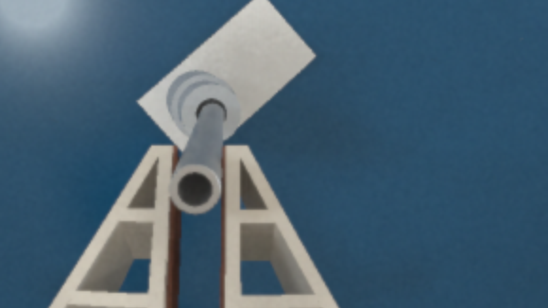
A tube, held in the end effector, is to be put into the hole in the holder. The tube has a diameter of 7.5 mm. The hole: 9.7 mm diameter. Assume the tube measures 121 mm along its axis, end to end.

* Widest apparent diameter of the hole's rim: 31 px
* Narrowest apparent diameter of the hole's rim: 31 px
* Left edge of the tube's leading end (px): (200, 115)
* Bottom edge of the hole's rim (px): (211, 129)
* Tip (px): (212, 115)

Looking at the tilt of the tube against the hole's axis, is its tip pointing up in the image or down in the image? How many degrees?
Down, 1°
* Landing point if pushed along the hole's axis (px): (211, 114)

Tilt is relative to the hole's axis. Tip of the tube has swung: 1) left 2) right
2
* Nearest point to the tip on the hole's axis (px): (212, 114)
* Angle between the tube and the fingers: 56°

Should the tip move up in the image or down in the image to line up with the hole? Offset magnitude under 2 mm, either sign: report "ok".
ok
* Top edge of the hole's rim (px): (211, 98)
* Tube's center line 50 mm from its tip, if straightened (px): (237, 138)
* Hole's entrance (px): (211, 113)
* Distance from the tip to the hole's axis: 0.3 mm
